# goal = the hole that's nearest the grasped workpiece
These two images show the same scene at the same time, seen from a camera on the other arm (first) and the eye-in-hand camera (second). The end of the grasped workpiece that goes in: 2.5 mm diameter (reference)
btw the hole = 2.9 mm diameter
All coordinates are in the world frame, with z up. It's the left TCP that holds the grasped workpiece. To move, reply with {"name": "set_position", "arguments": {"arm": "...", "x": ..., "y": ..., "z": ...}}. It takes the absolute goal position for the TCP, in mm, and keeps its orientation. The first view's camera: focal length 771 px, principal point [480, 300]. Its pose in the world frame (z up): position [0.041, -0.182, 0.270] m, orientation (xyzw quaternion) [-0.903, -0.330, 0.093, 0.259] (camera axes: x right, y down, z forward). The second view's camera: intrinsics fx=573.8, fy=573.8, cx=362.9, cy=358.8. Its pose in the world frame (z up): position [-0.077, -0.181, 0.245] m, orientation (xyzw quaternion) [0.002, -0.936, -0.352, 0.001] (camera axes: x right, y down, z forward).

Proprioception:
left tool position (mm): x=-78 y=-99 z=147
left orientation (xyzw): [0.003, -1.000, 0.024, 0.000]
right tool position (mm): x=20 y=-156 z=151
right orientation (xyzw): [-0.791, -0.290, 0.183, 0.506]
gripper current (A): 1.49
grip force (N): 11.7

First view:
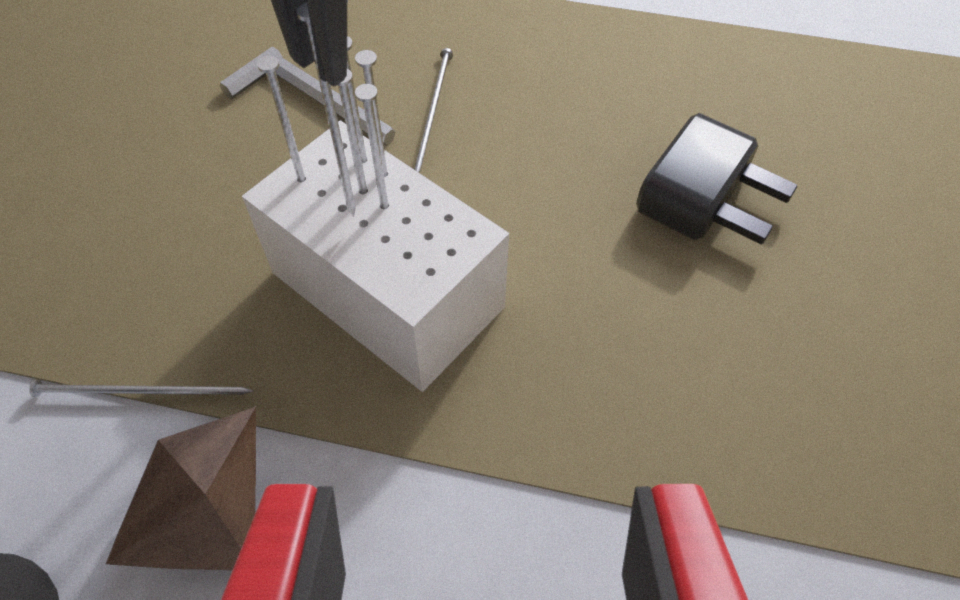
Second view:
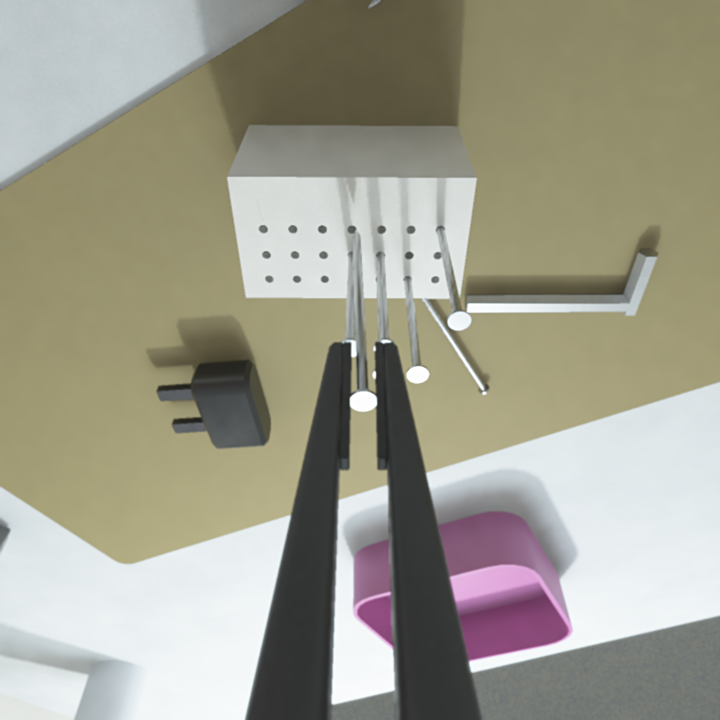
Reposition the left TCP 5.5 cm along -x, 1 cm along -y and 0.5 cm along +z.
{"name": "set_position", "arguments": {"arm": "left", "x": -133, "y": -109, "z": 152}}
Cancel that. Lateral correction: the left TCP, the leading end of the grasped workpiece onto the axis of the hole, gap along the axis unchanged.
{"name": "set_position", "arguments": {"arm": "left", "x": -77, "y": -97, "z": 147}}
